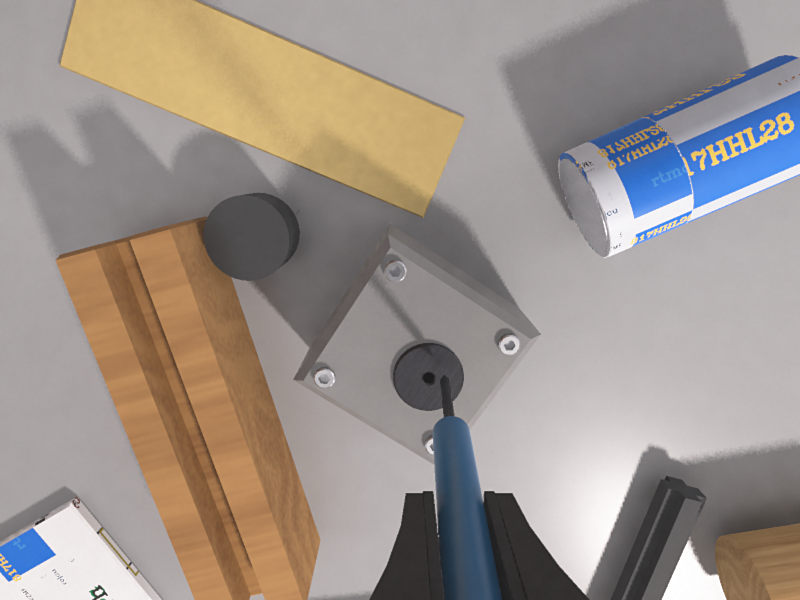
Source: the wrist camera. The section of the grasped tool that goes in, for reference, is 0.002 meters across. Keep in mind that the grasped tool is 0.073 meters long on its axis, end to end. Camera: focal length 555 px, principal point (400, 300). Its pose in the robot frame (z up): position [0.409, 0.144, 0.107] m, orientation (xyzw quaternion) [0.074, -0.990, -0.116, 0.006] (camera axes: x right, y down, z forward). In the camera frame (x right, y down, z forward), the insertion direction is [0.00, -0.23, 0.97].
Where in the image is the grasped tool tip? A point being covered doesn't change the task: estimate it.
(444, 375)
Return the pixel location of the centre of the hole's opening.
(428, 378)
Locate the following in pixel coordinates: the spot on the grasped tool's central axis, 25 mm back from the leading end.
(450, 431)
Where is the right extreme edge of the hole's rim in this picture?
(434, 377)
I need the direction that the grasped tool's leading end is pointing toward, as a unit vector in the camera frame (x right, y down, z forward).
[0.03, -0.25, 0.97]
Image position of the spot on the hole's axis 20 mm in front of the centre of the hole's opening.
(433, 418)
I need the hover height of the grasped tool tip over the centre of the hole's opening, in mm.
3
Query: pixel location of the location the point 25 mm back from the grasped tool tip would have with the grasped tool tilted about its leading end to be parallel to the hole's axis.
(454, 428)
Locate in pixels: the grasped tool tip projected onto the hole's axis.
(429, 384)
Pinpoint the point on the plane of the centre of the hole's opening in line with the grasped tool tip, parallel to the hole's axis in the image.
(442, 370)
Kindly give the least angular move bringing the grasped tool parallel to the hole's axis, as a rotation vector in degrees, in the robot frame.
[2, -1, 0]
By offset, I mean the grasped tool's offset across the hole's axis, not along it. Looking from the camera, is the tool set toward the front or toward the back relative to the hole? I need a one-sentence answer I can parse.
It is set toward the front.
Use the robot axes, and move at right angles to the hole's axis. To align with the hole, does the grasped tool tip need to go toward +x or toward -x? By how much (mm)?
3 mm +x
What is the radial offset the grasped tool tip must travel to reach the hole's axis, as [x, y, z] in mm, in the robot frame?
[2.8, 2.5, 0.0]
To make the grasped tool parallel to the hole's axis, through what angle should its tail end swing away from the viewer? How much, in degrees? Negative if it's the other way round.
-1
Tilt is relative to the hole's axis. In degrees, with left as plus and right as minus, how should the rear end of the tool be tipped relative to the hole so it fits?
-2°
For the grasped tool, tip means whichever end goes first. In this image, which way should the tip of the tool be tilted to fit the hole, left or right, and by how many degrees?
Left, 2 degrees
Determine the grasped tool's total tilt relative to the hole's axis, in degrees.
2
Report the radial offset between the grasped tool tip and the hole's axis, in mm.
4
